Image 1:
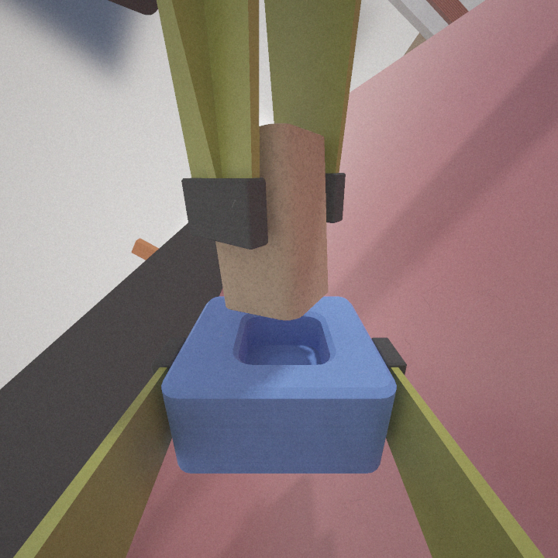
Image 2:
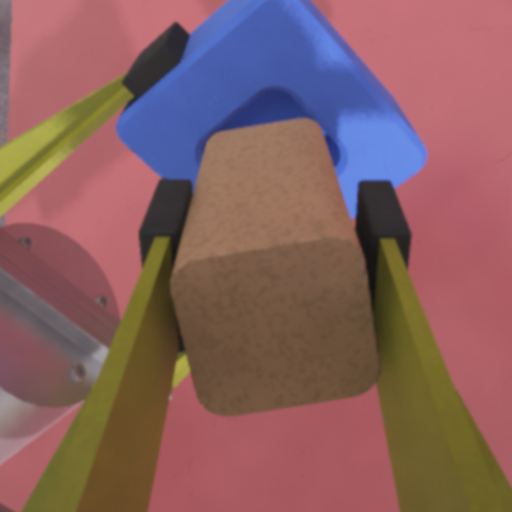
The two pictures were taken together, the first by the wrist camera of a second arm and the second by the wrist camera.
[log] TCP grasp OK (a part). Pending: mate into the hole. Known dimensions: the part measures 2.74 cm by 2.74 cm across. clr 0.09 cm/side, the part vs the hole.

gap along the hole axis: 13 mm
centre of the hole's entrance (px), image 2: (271, 157)
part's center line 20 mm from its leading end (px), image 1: (273, 238)
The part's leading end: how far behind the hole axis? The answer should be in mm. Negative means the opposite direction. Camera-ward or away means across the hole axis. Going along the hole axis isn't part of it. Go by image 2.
-2
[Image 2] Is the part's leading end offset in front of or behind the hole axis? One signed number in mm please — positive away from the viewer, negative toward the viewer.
-2
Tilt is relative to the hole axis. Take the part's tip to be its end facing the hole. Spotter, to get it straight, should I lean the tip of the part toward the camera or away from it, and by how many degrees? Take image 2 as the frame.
Toward the camera, 6.1°
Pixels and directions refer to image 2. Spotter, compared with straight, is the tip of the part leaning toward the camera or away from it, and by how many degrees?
Away from the camera, 6.1°
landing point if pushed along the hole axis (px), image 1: (278, 332)
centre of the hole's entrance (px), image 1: (283, 333)
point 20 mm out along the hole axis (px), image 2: (274, 203)
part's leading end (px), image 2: (270, 178)
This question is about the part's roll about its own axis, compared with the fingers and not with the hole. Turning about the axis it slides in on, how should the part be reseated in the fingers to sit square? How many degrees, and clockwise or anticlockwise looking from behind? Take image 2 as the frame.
9.8 degrees clockwise
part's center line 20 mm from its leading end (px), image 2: (272, 226)
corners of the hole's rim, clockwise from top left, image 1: (246, 312), (319, 312), (333, 361), (235, 361)
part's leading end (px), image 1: (278, 297)
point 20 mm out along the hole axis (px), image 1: (284, 280)
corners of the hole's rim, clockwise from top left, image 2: (191, 153), (277, 83), (350, 160), (266, 223)
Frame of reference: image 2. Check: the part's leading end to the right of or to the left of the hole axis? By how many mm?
1 mm left
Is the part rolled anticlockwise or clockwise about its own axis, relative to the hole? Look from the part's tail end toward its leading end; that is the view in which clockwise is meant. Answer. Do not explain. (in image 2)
clockwise
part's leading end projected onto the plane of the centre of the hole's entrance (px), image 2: (269, 150)
